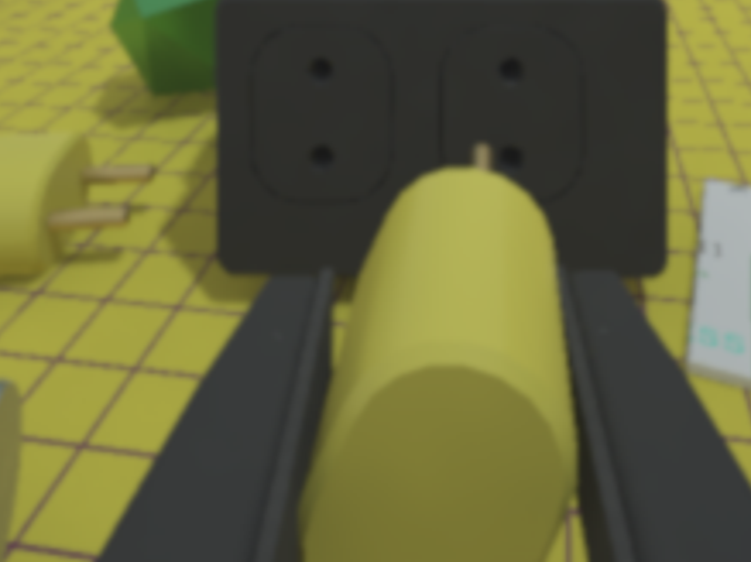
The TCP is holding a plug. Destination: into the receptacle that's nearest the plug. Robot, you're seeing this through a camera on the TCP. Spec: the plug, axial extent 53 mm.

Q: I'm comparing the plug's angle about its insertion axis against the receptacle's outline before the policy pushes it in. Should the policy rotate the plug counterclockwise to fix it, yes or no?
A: Yes.
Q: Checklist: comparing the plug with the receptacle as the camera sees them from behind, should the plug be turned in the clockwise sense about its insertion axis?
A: No
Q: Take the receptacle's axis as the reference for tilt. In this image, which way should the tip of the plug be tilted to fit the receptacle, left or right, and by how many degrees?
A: Left, 2.2 degrees
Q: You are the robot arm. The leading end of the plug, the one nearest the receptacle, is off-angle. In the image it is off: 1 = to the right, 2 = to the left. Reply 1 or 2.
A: 1
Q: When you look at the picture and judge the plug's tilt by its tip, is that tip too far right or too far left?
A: The tip is too far right.
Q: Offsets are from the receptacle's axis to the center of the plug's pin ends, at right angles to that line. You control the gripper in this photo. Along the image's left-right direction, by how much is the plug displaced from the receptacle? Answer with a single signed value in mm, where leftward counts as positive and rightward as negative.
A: +11.1 mm
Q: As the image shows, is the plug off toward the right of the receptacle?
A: No
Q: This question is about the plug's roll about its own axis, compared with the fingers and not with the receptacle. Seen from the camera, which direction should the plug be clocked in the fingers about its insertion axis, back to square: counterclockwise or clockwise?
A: counterclockwise
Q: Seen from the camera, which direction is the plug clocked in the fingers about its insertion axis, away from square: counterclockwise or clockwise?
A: clockwise
